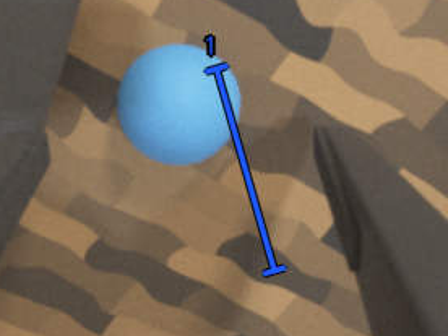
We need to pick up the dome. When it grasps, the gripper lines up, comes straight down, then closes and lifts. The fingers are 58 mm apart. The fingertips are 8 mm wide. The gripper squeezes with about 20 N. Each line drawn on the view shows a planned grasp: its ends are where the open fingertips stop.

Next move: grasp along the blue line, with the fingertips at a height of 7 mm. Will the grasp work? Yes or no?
No
